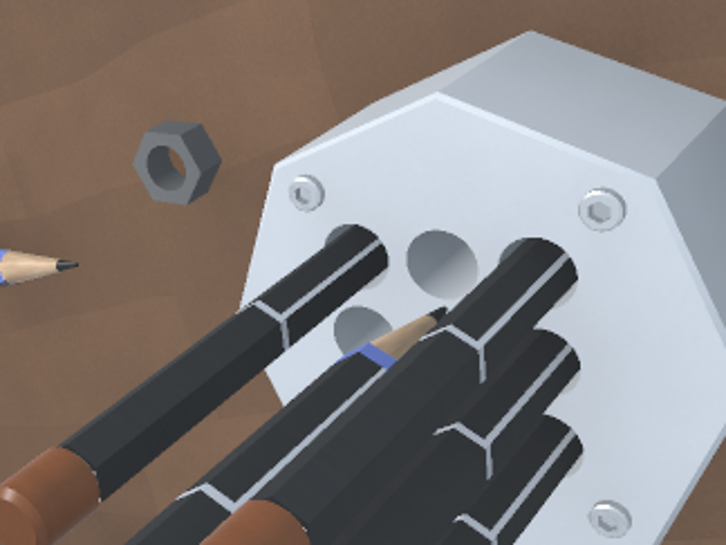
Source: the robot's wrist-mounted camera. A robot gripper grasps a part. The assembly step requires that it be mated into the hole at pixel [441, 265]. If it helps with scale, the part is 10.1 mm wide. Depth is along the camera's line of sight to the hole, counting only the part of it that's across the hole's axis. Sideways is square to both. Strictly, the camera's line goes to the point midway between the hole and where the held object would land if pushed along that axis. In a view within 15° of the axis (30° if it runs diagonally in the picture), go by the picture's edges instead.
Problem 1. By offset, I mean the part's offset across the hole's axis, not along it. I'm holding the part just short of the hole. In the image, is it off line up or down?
down
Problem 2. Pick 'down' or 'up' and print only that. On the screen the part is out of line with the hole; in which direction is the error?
down
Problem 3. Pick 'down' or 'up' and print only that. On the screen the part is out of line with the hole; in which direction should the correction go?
up
